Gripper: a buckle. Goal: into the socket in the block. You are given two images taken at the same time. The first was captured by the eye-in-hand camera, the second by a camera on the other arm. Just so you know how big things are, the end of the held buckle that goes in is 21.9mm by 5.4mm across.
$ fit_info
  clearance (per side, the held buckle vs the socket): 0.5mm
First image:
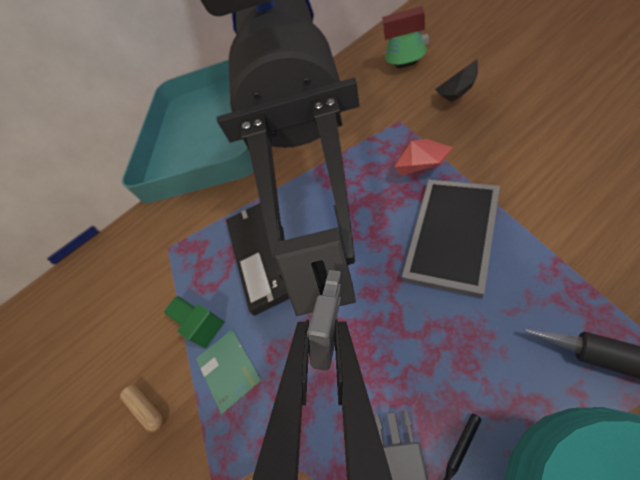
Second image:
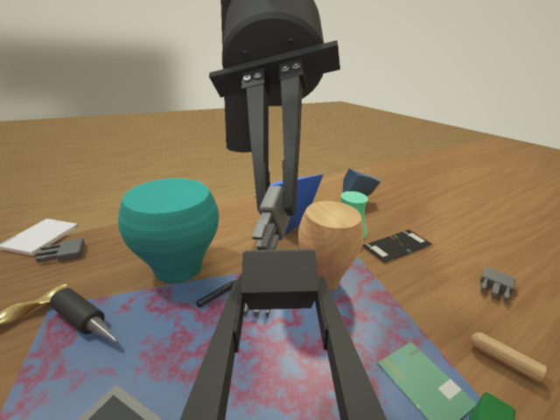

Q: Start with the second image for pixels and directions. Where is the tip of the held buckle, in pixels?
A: [261, 249]

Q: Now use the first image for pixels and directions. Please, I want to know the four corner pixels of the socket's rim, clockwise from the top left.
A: [310, 262], [323, 259], [335, 299], [322, 302]

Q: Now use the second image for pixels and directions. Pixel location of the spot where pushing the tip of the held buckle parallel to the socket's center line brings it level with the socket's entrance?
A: [261, 262]

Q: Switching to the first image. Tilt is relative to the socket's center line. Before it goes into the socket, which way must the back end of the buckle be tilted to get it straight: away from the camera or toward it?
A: The back end must be tilted 17° toward the camera.

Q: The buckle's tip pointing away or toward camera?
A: toward

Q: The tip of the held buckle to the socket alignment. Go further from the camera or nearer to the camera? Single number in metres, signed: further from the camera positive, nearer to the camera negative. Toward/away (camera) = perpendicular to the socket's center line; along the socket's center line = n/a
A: 0.0015

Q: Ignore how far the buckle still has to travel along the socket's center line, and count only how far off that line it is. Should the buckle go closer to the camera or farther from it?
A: Farther

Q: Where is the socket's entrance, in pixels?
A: [323, 281]

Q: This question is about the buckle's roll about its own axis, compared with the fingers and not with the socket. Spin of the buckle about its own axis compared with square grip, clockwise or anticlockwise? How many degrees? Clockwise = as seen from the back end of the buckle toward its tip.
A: 2 degrees anticlockwise

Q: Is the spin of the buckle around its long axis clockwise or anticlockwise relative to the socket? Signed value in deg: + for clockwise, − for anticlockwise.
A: 15

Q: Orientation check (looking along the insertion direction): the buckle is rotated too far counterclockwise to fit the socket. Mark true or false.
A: False

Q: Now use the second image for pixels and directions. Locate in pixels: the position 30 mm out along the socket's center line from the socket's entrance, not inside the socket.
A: [272, 209]

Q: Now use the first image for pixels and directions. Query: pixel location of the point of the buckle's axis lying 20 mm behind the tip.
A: [326, 320]

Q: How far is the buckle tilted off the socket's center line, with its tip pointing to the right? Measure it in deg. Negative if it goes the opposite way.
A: 13

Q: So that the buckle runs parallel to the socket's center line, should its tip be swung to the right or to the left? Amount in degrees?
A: 13 degrees left

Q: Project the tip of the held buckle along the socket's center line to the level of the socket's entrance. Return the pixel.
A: [334, 278]

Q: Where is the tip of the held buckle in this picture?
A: [335, 285]

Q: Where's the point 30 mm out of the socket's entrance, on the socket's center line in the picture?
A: [323, 319]

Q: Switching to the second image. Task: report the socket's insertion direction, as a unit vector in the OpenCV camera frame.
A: [0.03, 0.86, -0.50]

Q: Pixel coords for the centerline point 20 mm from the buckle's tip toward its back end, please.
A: [273, 220]

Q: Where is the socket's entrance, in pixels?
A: [273, 262]

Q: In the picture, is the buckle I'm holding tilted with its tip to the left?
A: Yes

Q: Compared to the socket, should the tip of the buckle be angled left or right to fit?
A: Right.
